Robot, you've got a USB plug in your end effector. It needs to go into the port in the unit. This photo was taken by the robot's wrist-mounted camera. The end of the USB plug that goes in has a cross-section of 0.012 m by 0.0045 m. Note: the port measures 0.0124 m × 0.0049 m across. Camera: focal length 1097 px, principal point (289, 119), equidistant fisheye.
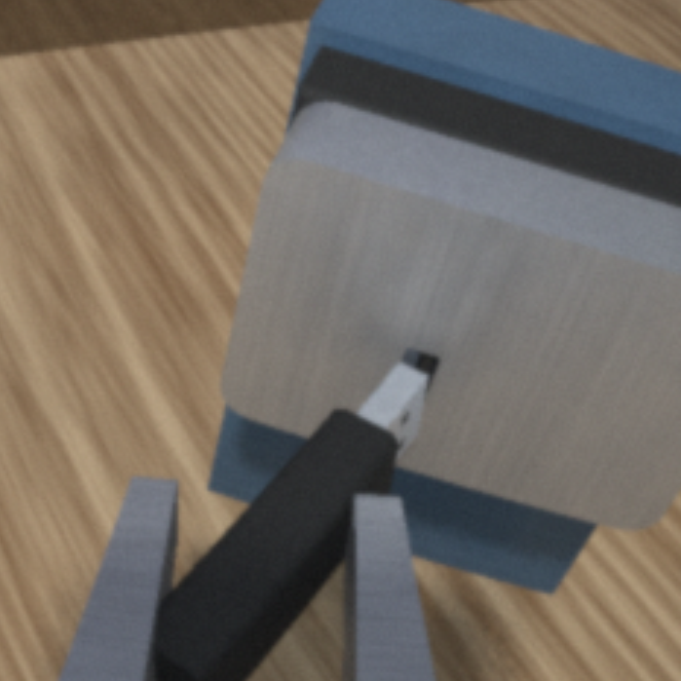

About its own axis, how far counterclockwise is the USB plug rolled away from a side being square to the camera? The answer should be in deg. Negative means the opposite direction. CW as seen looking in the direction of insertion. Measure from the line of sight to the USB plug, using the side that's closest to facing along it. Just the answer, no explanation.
+19
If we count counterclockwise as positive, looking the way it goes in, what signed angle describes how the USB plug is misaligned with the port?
7°
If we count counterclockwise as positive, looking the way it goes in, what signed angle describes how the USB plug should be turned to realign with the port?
-7°
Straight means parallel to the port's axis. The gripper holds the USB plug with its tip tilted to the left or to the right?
The tip is tilted to the right.
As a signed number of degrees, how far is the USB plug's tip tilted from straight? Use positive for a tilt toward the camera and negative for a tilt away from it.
+4°
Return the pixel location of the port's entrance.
(412, 383)
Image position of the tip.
(408, 398)
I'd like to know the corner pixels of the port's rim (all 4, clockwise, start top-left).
(406, 347), (441, 357), (417, 418), (384, 408)
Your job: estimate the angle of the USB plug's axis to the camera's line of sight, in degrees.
51 degrees
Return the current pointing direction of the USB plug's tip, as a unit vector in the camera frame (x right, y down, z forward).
[0.55, -0.44, 0.71]
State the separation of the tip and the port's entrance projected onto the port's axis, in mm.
3.6 mm
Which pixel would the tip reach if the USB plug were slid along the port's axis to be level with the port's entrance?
(413, 380)
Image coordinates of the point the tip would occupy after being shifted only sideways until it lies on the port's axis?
(407, 401)
